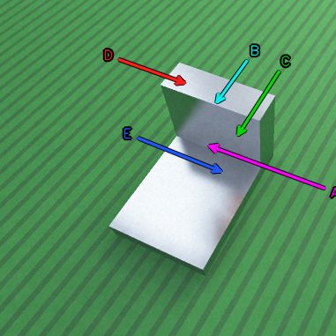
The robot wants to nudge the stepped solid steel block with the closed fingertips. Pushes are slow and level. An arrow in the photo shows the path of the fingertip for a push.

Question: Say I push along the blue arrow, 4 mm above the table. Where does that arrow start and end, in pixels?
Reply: From (138, 138) to (220, 171)

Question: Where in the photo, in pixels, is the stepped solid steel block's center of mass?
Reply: (209, 155)

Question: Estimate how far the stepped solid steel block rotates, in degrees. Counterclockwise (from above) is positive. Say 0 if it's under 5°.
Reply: 0
